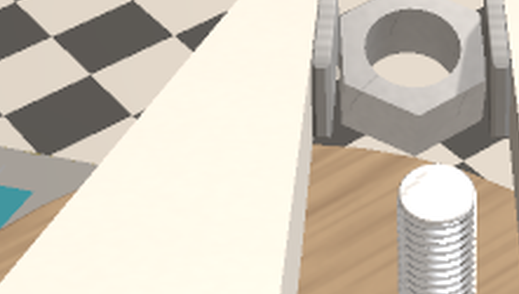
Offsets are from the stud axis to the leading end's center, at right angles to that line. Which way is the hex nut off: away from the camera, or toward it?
toward
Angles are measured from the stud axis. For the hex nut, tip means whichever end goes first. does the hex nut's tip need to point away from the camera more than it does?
no
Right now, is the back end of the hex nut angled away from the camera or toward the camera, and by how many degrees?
Toward the camera, 8.6 degrees
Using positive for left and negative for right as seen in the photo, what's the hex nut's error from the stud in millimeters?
+2.0 mm
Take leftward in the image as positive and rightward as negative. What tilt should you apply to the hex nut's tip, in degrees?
-3.5°
